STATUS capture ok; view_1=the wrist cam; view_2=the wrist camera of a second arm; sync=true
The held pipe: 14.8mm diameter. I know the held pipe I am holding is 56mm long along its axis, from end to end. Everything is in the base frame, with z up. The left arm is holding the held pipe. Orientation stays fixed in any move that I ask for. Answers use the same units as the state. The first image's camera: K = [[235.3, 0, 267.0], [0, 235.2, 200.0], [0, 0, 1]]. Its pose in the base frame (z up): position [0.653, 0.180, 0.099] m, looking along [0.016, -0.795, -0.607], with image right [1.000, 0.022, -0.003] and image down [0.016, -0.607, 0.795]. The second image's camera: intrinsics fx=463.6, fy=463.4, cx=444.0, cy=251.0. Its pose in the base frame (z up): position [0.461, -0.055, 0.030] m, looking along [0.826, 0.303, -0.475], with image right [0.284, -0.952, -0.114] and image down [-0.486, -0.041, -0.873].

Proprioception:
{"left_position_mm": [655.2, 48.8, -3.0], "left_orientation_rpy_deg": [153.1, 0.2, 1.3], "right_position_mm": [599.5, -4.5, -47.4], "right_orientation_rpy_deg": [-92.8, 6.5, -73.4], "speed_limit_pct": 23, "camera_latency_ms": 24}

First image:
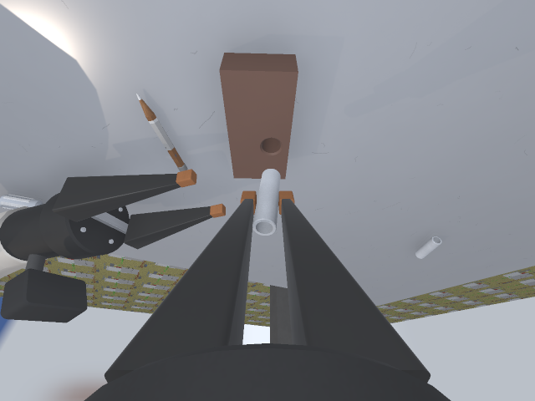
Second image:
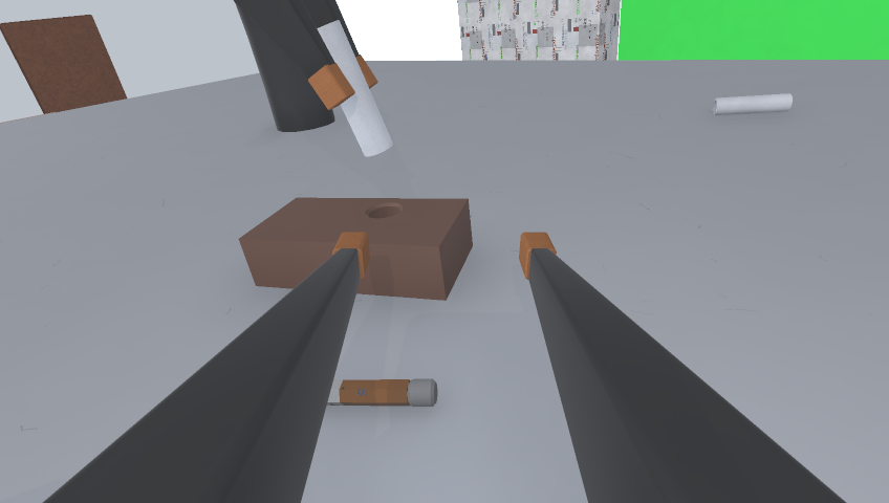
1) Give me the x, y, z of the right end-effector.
[599.5, -4.5, -47.4]
